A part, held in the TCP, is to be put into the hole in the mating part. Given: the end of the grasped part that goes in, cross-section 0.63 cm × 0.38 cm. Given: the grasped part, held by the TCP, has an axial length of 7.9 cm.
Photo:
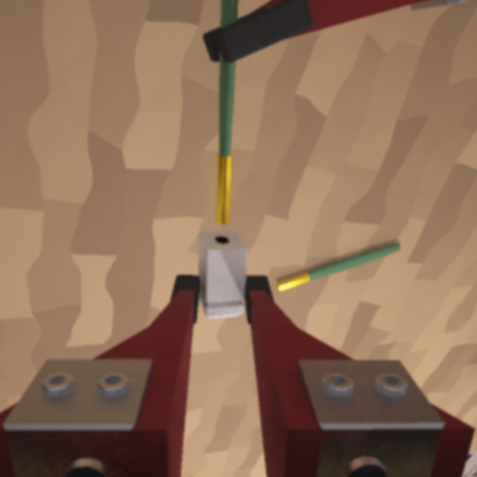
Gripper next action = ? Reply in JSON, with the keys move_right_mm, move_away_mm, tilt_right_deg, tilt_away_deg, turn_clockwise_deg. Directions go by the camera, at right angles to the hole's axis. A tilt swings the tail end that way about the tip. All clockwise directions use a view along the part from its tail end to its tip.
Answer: {"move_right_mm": 0.1, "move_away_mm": 0.1, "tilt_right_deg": 0, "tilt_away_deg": 0, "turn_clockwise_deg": 0}
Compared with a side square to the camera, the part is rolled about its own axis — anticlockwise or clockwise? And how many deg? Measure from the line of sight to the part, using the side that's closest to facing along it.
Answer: Hard to tell from this view: somewhere between 2° clockwise and 26° anticlockwise. I'd look again from closer, or from another side.
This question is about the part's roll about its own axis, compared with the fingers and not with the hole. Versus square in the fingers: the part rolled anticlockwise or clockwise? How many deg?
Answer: Unclear from this view: probably between 14° clockwise and 14° anticlockwise. I'd look again from closer, or from another side.
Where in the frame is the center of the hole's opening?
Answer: [222, 239]
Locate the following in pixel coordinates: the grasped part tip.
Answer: [222, 221]
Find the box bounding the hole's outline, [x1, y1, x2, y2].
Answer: [214, 236, 229, 243]
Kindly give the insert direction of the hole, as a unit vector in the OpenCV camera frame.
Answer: [-0.04, 0.89, 0.45]
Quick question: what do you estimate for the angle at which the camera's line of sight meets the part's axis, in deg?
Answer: 72°
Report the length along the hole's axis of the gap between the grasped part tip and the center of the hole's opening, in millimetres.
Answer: 6 mm
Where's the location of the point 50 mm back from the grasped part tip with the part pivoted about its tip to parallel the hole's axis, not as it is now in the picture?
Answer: [228, 25]
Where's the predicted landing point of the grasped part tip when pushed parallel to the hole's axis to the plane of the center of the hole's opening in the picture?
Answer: [221, 240]
